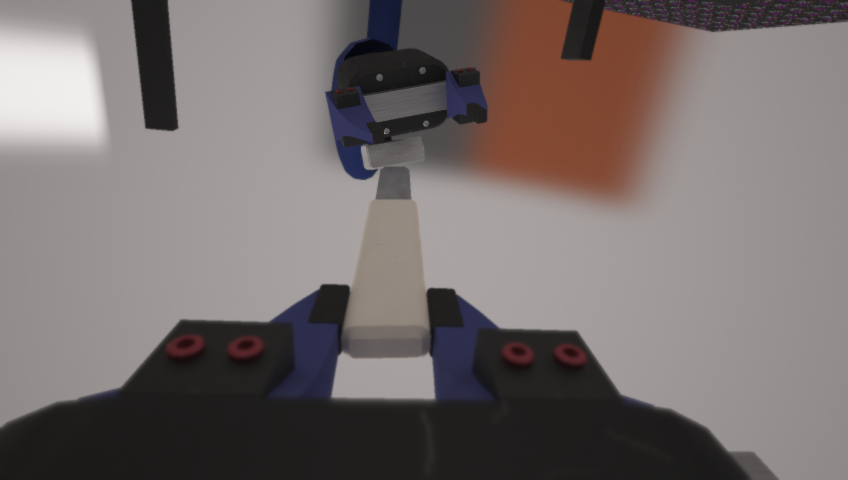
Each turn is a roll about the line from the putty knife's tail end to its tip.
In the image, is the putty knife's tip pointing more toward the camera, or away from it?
Away
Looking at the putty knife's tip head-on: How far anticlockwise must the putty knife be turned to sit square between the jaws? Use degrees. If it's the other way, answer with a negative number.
3
